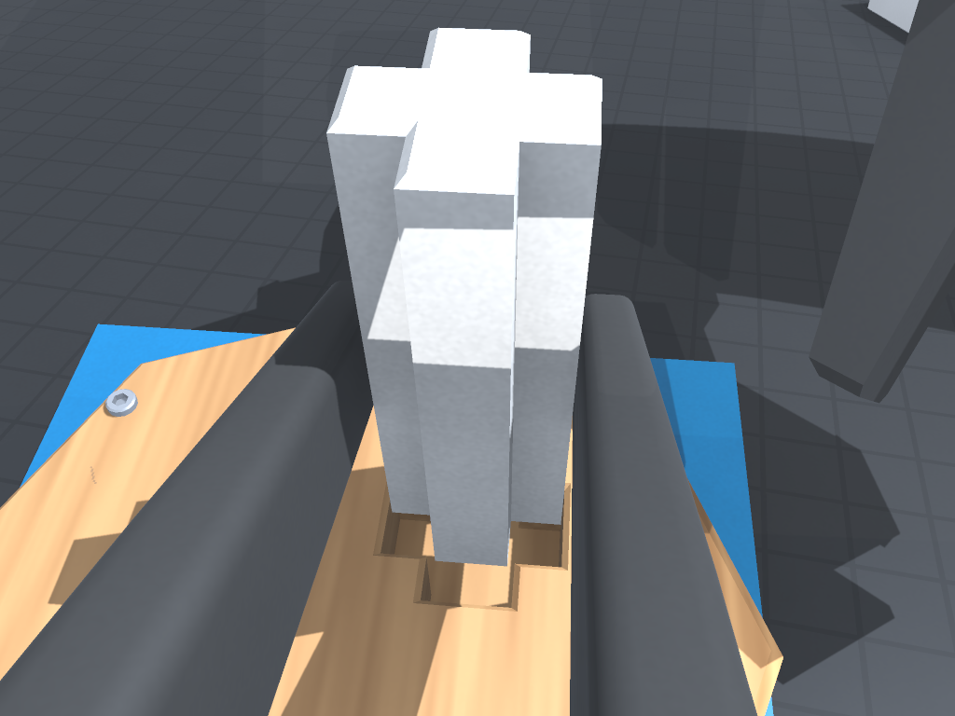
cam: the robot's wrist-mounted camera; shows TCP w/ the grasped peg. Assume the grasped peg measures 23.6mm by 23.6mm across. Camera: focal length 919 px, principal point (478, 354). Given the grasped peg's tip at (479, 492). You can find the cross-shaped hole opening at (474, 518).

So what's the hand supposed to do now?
It's lined up and straight, so slide it straight in.

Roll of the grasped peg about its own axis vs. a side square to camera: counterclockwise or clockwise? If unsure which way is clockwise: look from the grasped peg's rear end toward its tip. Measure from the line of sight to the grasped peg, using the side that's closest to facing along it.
Clockwise

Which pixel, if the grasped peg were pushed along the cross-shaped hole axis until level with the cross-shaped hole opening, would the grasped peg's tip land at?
(480, 523)
